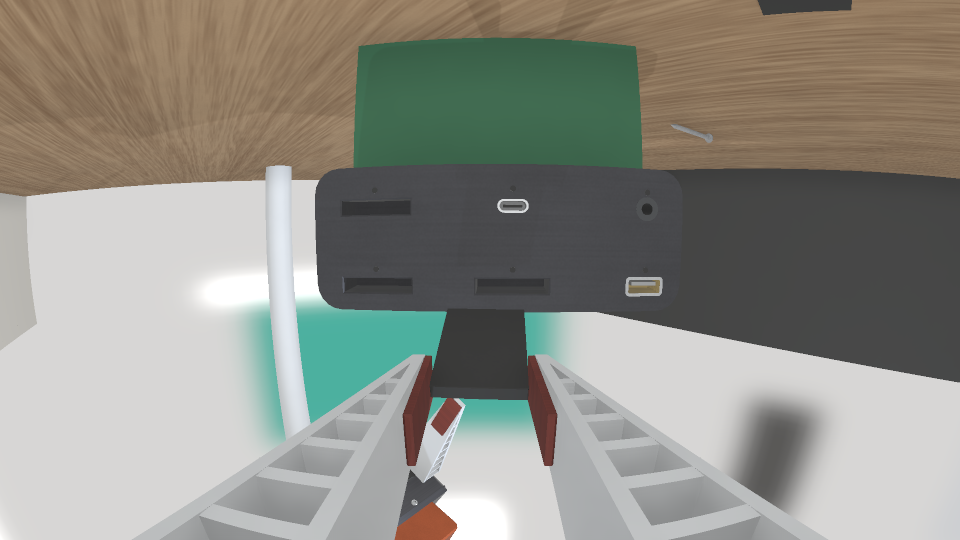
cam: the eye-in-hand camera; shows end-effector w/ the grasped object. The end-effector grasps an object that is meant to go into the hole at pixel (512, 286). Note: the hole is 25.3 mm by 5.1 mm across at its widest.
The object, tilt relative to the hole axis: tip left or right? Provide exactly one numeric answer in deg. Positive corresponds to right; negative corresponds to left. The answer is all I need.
1
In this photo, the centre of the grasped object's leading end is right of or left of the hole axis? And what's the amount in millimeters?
Left, 8.9 mm
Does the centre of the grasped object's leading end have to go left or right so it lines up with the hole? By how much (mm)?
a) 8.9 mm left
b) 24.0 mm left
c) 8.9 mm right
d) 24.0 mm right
c
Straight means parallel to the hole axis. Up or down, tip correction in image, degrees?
Down 18°
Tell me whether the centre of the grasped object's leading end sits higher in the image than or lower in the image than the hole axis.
Lower
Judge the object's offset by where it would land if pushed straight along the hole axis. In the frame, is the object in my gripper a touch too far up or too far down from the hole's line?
down
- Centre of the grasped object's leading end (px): (485, 314)
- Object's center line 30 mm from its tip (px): (480, 376)
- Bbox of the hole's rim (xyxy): [475, 279, 549, 294]
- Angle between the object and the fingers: 19°
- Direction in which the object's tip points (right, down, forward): [0.06, -0.44, 0.90]
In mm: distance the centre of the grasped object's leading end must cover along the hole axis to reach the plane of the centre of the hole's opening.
Can't tell exactly from nearly end-on: probably 2 to 17 mm. A side view would settle it.
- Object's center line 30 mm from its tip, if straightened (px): (483, 343)
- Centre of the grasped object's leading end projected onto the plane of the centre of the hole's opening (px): (486, 306)
